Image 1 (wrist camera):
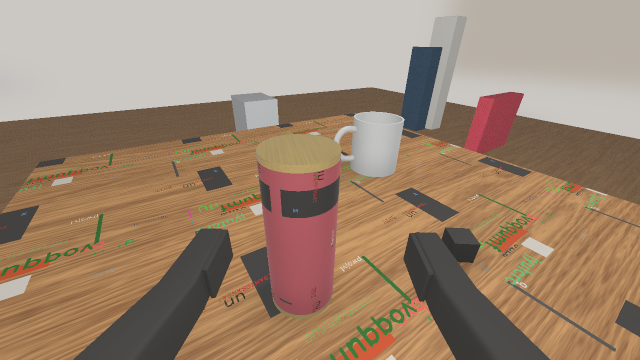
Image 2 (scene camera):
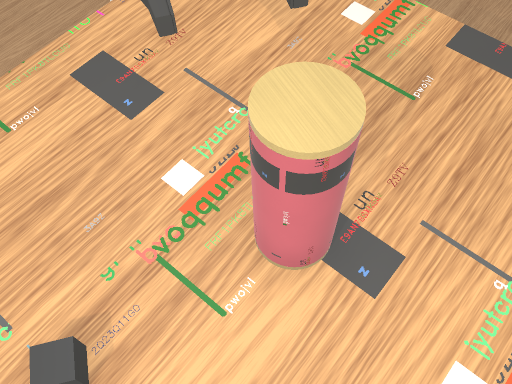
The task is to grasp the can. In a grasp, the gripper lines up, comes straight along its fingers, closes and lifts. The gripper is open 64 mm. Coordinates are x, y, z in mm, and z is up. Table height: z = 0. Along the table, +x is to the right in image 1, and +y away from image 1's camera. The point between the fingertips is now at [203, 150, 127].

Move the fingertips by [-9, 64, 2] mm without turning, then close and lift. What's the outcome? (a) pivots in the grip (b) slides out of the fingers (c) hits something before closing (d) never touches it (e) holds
b

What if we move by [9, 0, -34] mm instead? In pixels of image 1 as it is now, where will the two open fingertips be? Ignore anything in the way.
[263, 302] and [411, 305]

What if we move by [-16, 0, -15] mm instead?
[196, 271] and [358, 274]
